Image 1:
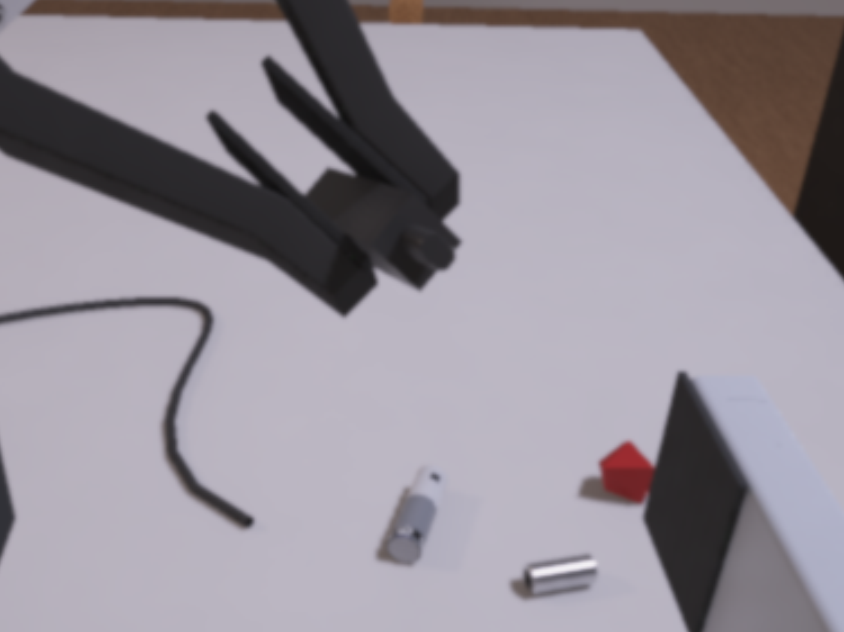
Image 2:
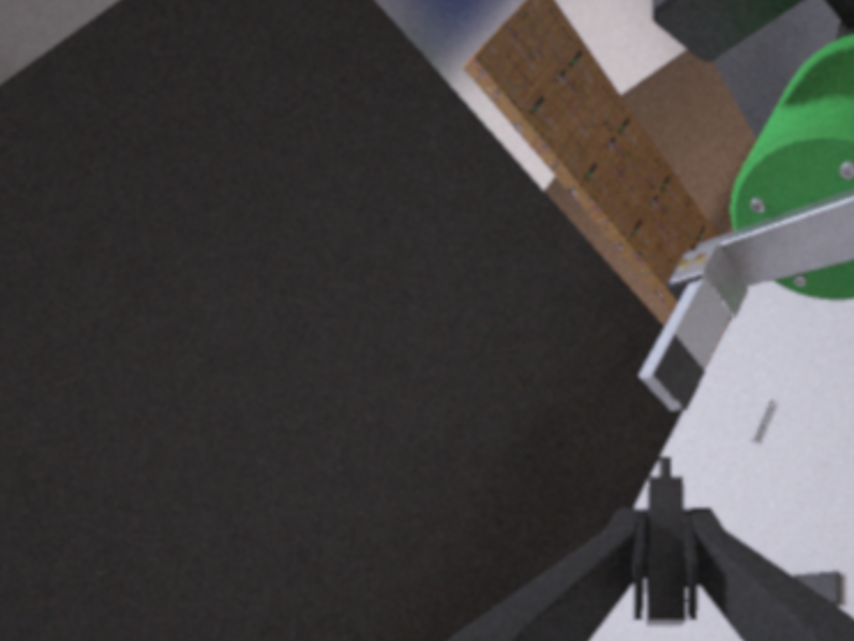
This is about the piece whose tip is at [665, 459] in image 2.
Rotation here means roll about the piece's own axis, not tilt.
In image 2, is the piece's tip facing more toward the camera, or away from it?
Away
